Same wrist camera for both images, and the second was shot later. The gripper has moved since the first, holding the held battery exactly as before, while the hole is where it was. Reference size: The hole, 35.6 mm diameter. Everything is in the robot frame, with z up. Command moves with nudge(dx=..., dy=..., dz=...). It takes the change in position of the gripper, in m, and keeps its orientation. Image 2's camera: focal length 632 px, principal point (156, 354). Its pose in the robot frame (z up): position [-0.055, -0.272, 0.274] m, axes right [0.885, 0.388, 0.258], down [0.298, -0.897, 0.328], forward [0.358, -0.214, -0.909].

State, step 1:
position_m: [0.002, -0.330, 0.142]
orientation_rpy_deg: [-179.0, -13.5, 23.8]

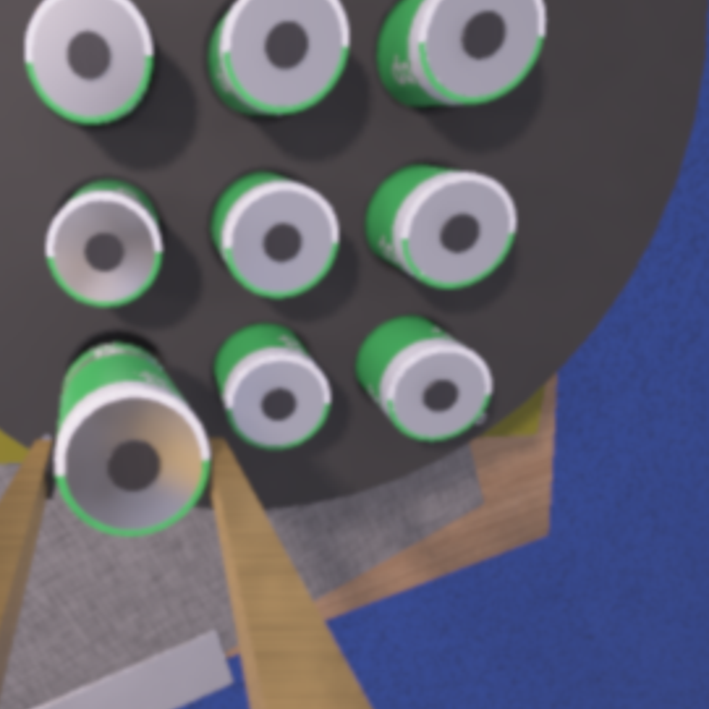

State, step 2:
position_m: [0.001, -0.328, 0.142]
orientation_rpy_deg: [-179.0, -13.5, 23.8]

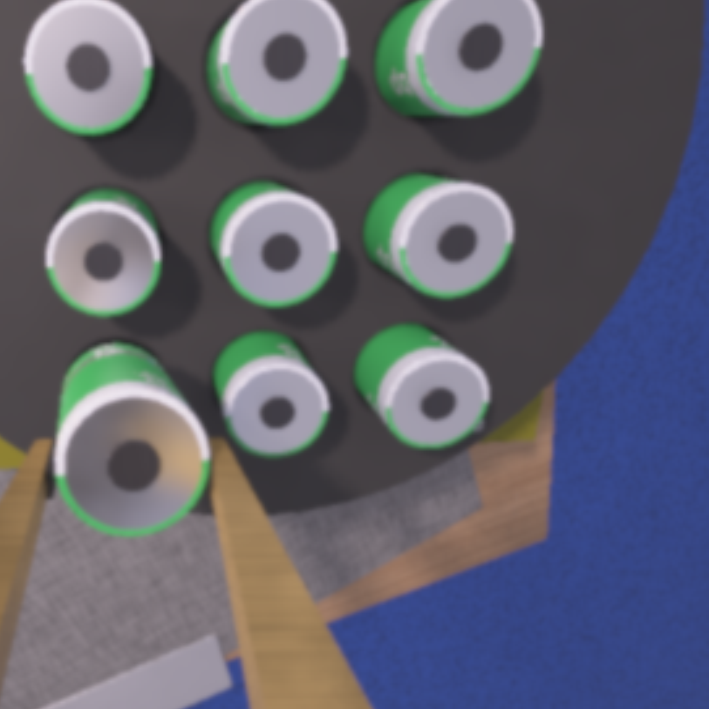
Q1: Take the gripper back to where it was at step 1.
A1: nudge(dx=0.001, dy=-0.002, dz=0.000)

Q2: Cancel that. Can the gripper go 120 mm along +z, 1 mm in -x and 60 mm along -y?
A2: nudge(dx=-0.001, dy=-0.060, dz=0.120)

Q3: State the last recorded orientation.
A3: [-179.0, -13.5, 23.8]
